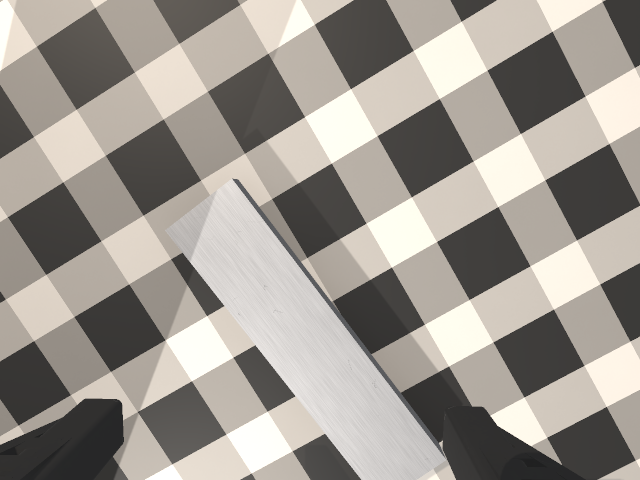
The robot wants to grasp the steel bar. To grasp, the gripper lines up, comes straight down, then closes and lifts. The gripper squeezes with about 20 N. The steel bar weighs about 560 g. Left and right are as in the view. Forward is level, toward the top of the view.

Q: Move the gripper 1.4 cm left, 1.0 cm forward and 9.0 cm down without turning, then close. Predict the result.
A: It swings in the fingers, since they grip too far from its center of mass.

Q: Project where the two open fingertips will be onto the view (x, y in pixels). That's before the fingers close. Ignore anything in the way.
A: [187, 292] and [357, 294]

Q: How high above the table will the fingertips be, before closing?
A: 0.7 cm
